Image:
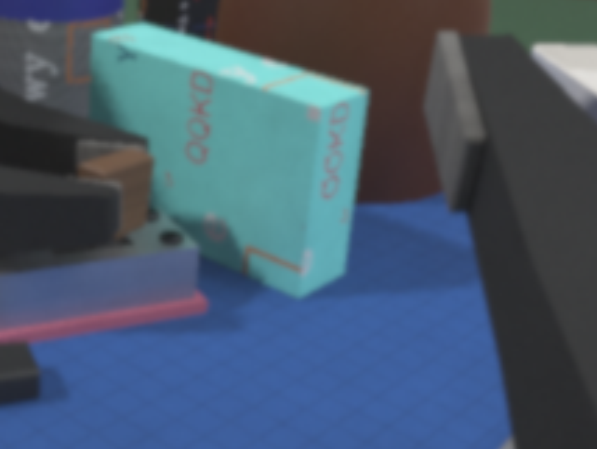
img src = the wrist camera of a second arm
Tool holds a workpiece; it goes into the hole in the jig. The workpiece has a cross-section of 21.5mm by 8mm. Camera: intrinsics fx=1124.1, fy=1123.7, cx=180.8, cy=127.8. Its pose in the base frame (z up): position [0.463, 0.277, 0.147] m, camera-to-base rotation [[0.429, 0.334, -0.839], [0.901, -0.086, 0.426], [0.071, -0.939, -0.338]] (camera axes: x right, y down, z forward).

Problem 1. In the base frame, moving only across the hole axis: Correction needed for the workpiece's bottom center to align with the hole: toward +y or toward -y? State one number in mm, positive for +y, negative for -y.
-5.1
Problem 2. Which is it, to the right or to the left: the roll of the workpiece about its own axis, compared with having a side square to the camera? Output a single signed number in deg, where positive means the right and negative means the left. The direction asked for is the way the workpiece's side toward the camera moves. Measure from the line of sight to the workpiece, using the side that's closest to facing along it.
-35
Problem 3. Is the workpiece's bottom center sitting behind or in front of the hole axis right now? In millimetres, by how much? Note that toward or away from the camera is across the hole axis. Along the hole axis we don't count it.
Behind, 1.9 mm
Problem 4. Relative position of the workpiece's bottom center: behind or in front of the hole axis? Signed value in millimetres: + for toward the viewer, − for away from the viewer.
-1.9
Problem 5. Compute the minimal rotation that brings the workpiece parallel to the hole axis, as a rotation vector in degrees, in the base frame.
[5, 0, 0]
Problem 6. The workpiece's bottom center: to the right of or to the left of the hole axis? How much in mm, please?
Right, 4.8 mm
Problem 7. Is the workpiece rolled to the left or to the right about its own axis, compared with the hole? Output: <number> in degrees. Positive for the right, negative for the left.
+29
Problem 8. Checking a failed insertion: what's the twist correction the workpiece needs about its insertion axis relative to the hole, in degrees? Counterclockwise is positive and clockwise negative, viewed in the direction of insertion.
-29°
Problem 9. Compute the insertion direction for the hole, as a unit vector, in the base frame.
[0.00, 0.00, -1.00]
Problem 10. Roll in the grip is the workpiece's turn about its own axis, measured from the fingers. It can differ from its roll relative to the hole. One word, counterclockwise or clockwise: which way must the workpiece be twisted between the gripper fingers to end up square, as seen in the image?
counterclockwise
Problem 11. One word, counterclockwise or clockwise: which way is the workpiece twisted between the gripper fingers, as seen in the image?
clockwise
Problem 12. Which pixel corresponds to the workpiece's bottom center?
(108, 233)
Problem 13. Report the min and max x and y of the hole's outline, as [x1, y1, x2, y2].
[43, 230, 135, 255]
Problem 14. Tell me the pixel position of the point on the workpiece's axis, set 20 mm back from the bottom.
(118, 161)
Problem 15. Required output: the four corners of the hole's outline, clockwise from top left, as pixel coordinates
(43, 241), (122, 230), (135, 244), (54, 255)
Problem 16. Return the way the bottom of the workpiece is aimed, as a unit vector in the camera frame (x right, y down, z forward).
[-0.15, 0.94, 0.31]
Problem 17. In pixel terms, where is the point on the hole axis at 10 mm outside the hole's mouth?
(90, 207)
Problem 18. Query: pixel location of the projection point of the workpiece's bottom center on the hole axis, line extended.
(89, 235)
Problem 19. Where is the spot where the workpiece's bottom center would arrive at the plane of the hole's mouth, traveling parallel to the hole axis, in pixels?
(107, 240)
